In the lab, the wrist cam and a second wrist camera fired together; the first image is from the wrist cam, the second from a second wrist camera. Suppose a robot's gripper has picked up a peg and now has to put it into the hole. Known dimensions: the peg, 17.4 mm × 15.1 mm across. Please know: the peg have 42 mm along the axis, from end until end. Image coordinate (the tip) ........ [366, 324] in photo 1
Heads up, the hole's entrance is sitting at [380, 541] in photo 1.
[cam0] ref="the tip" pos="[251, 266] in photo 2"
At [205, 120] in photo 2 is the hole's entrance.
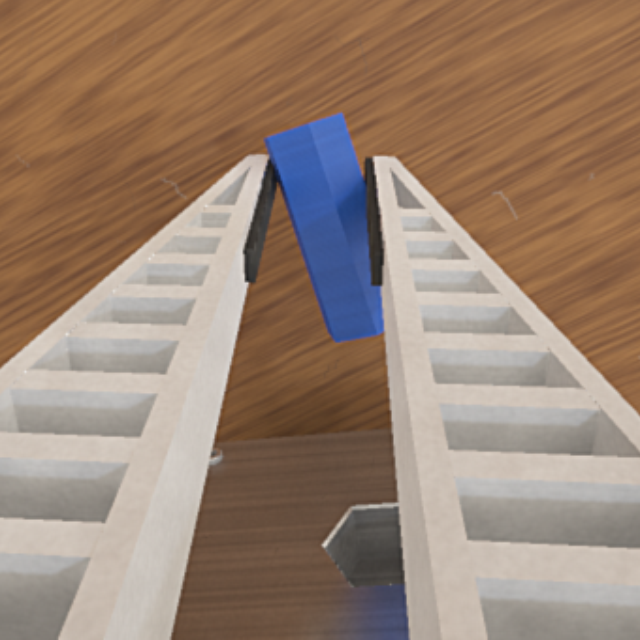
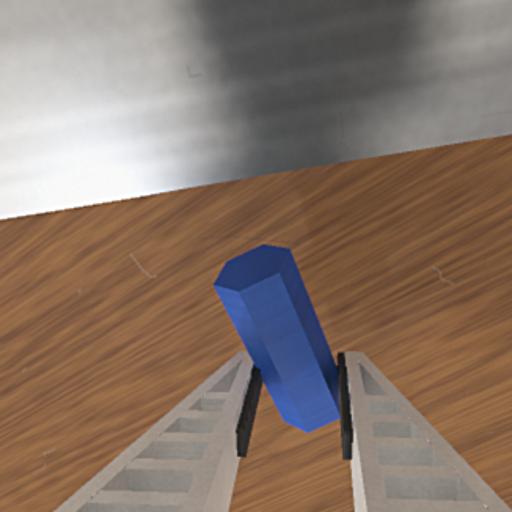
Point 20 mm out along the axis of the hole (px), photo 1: [367, 446]
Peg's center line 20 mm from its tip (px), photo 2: [285, 340]
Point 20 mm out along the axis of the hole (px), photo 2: [235, 257]
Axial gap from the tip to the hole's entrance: 30.2 mm
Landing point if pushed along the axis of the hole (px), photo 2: [218, 105]
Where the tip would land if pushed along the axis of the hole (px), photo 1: [384, 452]
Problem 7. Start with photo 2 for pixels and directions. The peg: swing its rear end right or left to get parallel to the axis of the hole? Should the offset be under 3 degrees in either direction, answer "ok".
Left
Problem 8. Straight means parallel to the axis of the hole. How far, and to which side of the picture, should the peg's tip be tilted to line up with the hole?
12.1° to the right
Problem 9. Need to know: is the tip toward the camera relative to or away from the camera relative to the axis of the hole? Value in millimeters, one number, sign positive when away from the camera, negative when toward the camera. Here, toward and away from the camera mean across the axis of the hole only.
+24.1
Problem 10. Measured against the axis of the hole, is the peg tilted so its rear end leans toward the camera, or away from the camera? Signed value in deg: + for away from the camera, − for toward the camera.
+7.6
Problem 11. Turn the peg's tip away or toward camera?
away
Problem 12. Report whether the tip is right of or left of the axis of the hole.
Right
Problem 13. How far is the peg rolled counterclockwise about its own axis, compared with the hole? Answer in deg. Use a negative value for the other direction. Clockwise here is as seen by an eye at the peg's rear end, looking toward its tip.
-15.0
